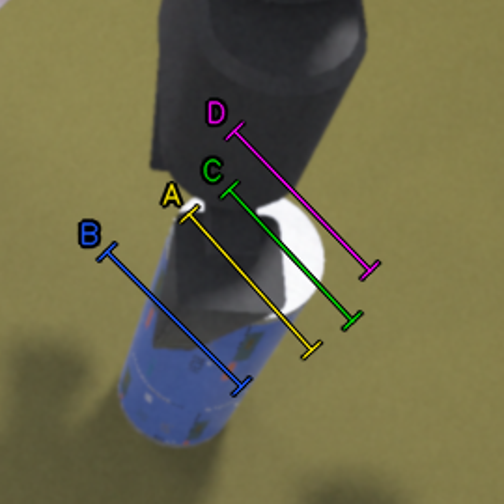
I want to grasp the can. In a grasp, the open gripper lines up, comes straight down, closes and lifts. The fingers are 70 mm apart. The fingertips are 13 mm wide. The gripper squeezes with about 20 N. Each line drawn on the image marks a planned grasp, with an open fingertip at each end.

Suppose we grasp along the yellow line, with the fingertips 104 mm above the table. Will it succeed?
Yes.
